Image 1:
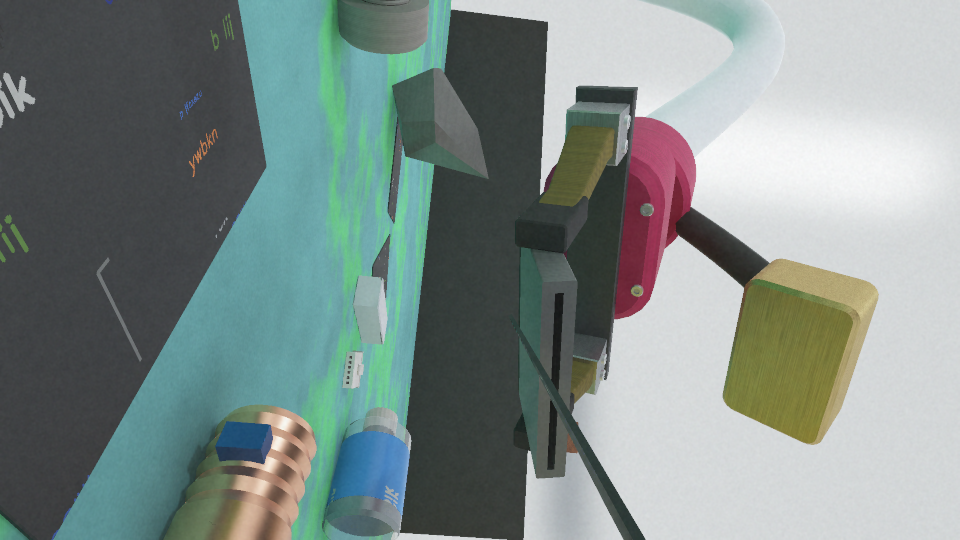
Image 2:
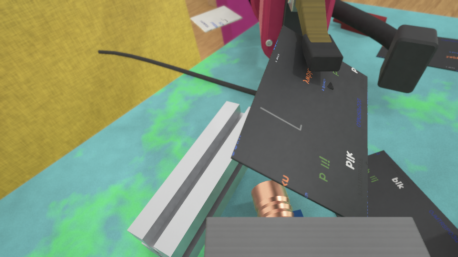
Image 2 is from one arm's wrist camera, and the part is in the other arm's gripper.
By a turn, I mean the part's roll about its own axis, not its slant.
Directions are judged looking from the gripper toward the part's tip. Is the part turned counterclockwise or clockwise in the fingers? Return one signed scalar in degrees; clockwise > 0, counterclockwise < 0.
-26.6

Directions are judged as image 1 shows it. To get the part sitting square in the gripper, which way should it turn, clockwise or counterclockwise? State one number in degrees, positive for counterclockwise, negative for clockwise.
-26.6

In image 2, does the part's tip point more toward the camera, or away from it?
toward

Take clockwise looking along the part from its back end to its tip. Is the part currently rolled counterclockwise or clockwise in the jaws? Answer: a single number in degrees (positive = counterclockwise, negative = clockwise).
26.6
